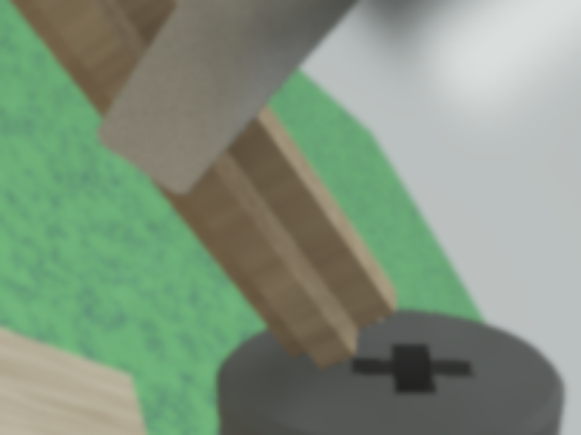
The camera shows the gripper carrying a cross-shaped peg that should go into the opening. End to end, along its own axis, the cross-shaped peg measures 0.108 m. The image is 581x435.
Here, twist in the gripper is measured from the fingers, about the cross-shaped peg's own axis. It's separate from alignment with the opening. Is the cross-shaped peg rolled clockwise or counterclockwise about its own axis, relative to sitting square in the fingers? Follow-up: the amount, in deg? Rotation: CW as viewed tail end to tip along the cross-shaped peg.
Clockwise, 8°
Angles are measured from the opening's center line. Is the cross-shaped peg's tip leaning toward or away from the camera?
It's leaning away from the camera.
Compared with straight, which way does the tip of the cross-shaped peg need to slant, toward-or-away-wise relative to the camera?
Toward the camera
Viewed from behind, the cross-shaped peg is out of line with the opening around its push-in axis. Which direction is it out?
Clockwise
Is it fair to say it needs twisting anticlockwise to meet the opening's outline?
Yes
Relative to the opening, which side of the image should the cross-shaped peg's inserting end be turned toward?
Left
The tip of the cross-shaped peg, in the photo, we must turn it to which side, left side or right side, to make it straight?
left
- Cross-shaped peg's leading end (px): [344, 326]
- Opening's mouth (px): [412, 367]
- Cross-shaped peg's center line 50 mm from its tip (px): [179, 103]
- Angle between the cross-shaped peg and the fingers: 71°
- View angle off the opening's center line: 66°
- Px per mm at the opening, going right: 5.5
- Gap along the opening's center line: 7 mm
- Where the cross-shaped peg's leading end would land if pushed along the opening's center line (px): [344, 362]
